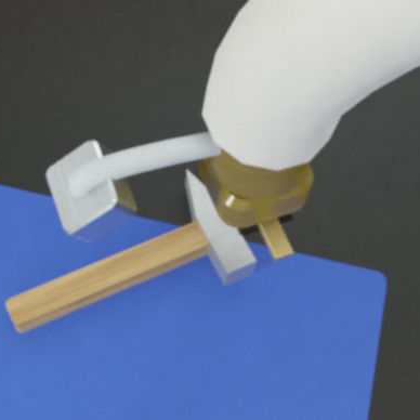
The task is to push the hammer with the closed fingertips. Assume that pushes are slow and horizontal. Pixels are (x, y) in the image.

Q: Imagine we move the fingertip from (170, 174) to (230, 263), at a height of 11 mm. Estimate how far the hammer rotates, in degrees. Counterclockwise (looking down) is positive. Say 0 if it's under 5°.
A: 0
